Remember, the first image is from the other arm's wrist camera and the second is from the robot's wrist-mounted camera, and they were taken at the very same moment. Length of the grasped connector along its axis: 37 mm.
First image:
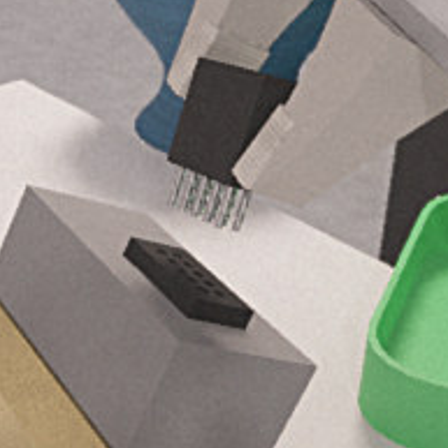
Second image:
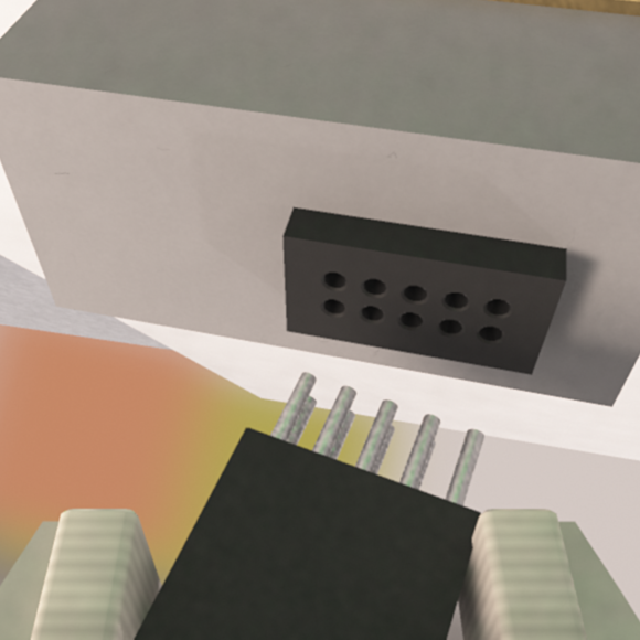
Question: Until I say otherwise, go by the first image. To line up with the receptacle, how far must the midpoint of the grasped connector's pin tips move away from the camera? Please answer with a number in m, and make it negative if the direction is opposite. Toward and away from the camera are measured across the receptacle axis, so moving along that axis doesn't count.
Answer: +0.002

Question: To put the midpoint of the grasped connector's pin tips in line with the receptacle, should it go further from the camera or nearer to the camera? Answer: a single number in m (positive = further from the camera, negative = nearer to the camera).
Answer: +0.002

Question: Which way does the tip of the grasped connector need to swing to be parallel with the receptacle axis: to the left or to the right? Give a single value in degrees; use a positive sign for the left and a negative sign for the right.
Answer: +8

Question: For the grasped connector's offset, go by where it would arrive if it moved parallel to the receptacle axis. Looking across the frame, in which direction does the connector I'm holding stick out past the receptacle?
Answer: To the left.

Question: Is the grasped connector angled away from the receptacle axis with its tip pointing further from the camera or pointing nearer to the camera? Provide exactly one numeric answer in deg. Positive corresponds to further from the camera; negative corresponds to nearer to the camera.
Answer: -6

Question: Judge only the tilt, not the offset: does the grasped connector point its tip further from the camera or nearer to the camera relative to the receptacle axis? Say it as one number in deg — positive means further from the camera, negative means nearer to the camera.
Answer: -6

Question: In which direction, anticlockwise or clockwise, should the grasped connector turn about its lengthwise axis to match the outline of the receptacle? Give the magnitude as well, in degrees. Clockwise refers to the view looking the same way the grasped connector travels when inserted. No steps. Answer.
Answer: 0 degrees
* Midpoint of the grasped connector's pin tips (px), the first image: (202, 218)
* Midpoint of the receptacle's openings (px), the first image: (191, 272)
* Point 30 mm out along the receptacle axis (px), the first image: (244, 162)
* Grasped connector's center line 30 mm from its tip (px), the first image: (240, 96)
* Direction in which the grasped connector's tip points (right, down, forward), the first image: [-0.27, 0.94, 0.22]
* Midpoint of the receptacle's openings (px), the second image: (412, 308)
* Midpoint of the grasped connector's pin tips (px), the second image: (388, 416)
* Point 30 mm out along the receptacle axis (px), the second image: (371, 526)
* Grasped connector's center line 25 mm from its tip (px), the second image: (306, 618)
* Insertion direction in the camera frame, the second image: [0.23, -0.74, 0.64]
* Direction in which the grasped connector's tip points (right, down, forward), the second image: [0.38, -0.72, 0.57]
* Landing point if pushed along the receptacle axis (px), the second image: (405, 327)
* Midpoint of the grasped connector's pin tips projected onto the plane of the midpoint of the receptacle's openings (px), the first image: (177, 268)

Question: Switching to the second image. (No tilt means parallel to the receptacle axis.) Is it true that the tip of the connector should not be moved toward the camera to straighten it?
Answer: Yes

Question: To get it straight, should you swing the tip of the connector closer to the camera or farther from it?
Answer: farther

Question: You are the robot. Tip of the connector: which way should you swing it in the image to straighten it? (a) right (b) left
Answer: b

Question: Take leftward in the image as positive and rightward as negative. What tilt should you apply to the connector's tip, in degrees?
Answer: 10°
